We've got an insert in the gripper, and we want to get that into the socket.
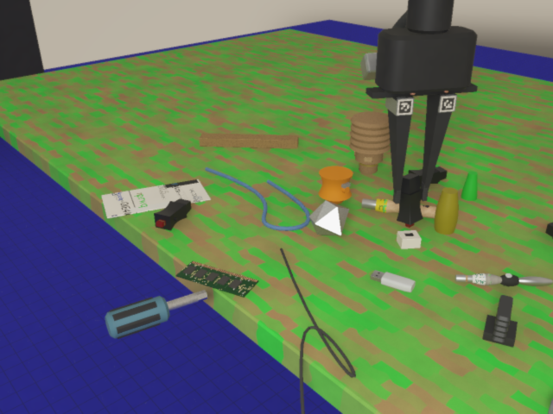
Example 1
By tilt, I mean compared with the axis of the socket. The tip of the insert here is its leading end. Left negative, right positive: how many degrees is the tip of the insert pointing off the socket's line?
6°

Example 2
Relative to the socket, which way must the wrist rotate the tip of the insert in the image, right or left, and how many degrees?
Left, 6 degrees

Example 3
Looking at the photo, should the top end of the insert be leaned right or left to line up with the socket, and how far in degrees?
Right, 6°

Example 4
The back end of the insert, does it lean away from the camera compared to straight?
Yes

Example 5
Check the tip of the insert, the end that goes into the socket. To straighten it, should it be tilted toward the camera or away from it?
Away from it
